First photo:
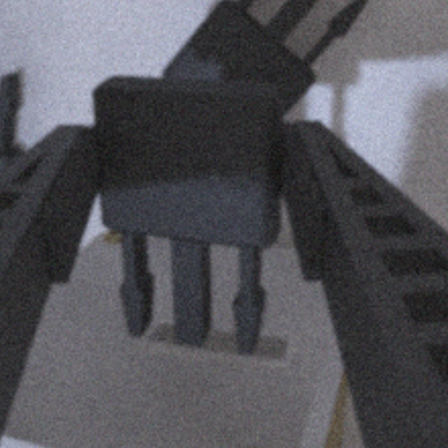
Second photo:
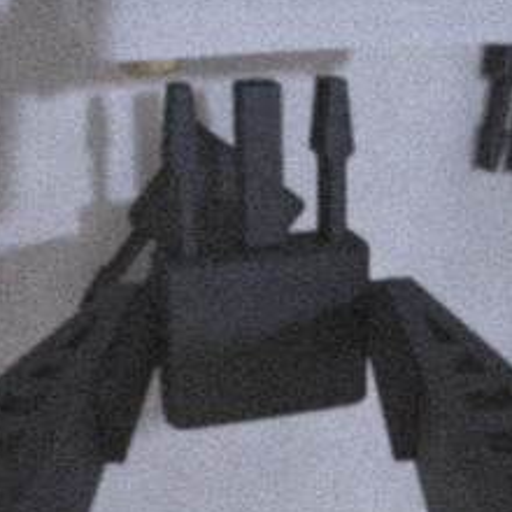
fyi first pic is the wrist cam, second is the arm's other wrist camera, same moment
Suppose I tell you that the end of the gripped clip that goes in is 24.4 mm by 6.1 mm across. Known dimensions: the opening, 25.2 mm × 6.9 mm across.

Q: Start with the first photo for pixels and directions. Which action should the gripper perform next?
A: Tilt the gripped clip's back end 4° away from the camera, pivoting on its leading end. Move the gripped clip 0.43 cm right and 0.65 cm away from the camera. Then push it straight in.
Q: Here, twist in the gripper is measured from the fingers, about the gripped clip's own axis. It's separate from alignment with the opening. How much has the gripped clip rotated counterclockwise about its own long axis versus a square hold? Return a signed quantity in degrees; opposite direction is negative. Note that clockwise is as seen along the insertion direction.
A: -16
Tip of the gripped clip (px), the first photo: (193, 336)
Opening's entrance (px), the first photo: (218, 340)
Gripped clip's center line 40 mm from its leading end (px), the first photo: (187, 116)
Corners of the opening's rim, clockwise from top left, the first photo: (160, 322), (289, 339), (282, 359), (147, 340)
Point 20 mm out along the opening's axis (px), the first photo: (217, 243)
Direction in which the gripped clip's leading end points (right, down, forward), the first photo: [0.02, 0.97, 0.24]
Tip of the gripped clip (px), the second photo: (256, 79)
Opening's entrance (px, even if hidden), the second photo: (224, 33)
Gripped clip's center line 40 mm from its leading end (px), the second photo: (263, 375)
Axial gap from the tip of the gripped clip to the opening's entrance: 0.53 cm
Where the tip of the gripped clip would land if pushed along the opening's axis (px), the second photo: (255, 37)
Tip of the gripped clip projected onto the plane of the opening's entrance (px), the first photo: (194, 360)
